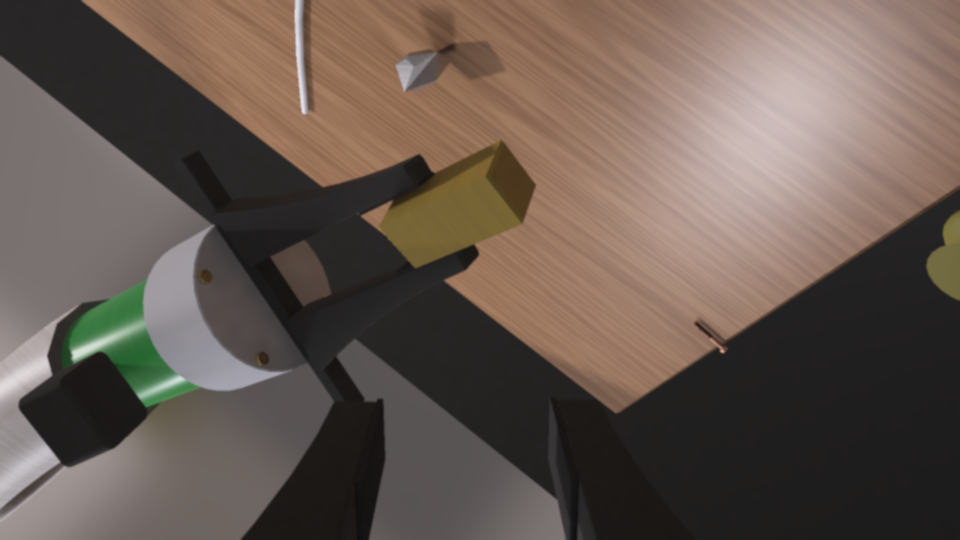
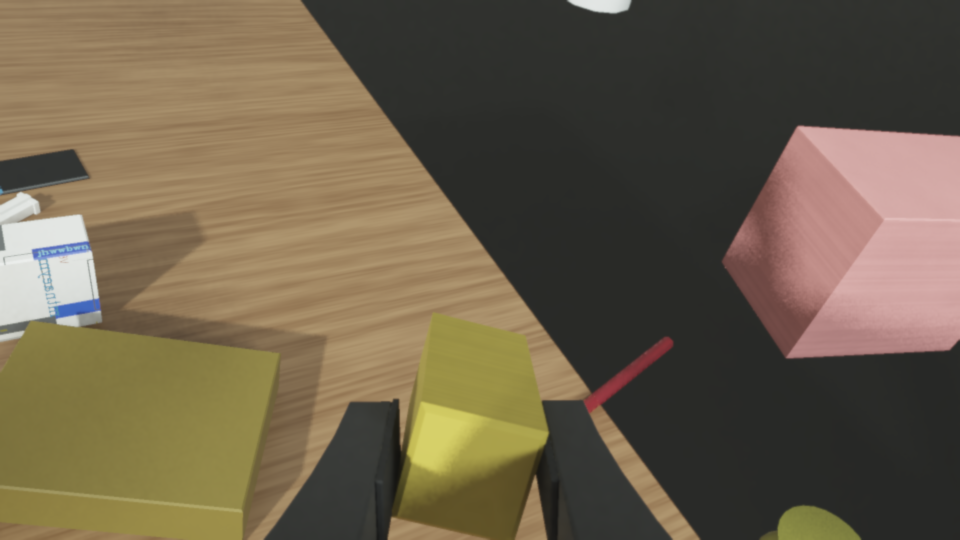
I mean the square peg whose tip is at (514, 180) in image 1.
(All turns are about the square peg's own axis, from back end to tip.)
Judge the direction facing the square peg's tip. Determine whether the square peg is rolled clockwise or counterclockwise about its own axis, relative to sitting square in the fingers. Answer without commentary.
Counterclockwise
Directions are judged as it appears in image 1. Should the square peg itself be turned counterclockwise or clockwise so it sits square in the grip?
Clockwise
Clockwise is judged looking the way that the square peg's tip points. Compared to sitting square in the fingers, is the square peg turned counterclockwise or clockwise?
Clockwise
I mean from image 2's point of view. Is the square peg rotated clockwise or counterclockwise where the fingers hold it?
Clockwise
